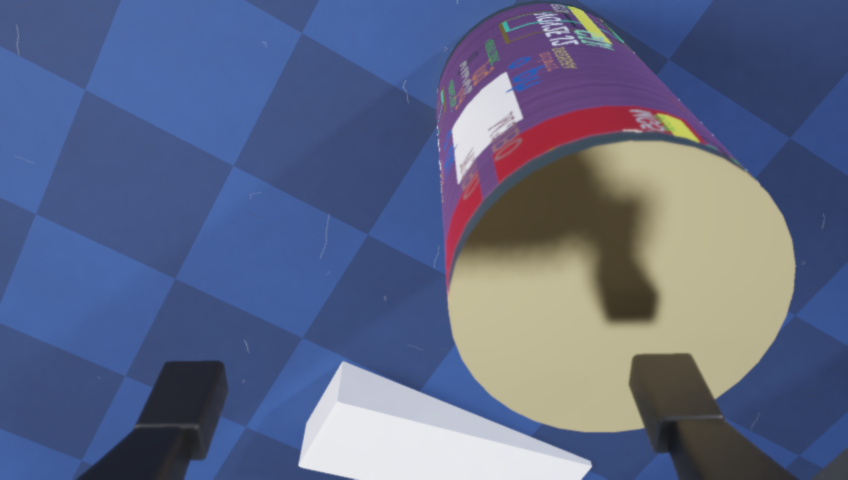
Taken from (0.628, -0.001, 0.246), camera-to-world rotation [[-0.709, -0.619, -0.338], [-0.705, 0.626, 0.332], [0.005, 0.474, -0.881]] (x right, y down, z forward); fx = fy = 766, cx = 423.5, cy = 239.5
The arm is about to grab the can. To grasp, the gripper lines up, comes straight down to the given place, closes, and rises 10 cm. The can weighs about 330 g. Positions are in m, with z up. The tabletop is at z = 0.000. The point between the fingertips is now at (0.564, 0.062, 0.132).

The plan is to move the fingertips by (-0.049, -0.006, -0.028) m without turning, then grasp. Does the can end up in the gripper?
No.

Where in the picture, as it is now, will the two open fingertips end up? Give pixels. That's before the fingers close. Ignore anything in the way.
(434, 404) and (750, 399)

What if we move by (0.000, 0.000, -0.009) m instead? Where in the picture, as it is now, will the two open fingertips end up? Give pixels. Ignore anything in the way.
(237, 347) and (618, 341)

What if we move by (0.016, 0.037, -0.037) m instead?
(111, 326) and (426, 321)
